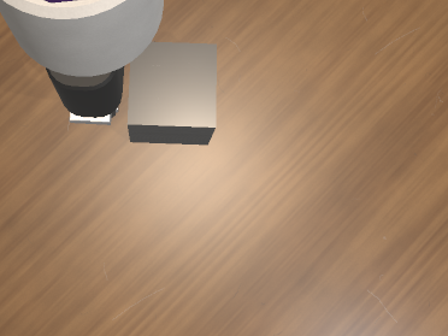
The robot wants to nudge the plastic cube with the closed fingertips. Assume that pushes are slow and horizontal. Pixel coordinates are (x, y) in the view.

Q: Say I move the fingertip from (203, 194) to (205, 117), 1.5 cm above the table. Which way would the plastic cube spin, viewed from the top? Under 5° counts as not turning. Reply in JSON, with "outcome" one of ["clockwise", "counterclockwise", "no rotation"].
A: {"outcome": "counterclockwise"}
